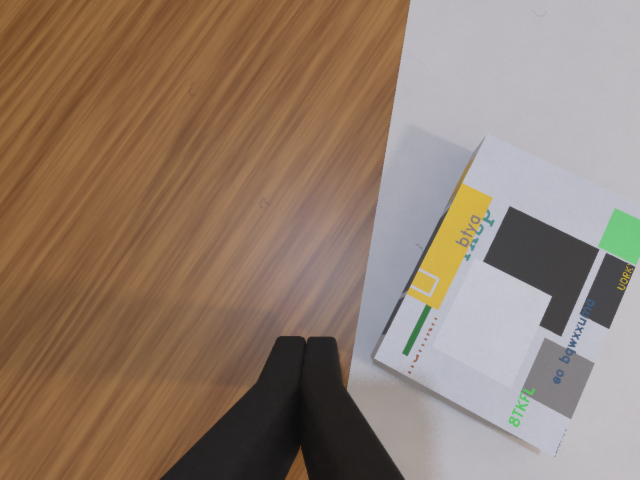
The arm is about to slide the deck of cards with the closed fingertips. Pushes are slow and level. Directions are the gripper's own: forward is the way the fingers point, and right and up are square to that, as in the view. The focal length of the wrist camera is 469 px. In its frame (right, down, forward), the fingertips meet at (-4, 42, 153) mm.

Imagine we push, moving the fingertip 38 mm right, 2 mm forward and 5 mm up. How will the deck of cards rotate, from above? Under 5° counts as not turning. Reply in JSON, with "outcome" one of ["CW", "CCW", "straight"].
{"outcome": "CCW"}
